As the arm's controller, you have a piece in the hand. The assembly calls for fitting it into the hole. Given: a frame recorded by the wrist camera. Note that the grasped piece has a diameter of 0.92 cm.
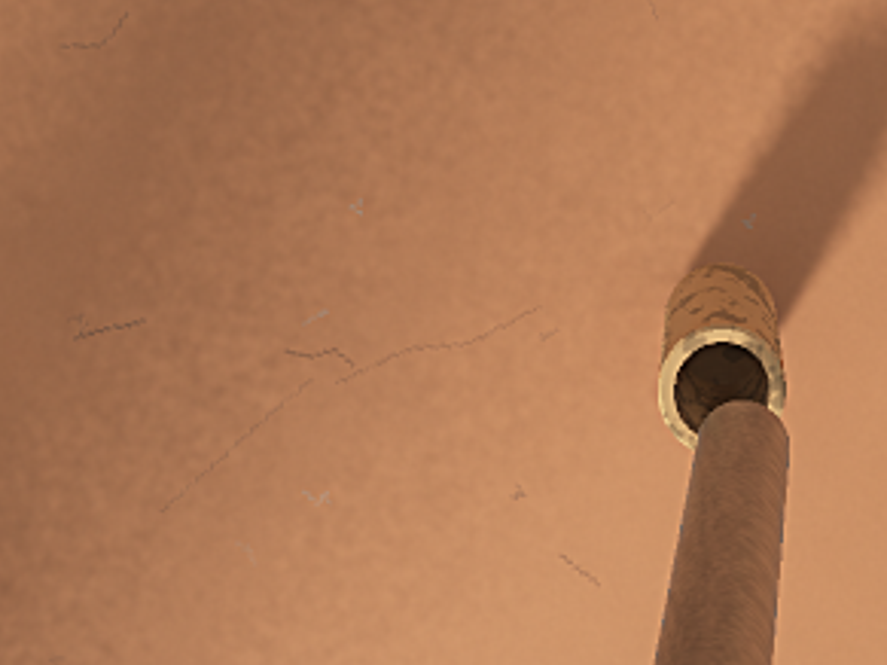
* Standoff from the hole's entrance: 7.4 mm
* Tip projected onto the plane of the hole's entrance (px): (742, 420)
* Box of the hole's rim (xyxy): [673, 341, 770, 441]
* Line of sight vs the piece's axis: 28°
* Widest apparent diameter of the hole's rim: 100 px
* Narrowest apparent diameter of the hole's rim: 96 px
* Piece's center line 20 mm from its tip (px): (727, 563)
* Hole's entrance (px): (722, 391)
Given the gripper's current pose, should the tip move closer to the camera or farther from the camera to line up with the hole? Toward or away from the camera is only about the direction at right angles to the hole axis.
Closer
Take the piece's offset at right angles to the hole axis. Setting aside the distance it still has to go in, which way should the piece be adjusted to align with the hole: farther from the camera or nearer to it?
Nearer
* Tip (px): (743, 446)
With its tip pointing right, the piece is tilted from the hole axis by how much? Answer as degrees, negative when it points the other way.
5
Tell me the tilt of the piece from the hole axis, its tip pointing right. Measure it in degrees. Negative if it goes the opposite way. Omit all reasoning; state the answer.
5
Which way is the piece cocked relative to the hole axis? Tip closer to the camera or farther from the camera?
Closer
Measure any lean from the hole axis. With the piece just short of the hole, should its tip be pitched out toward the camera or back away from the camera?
Back away from the camera
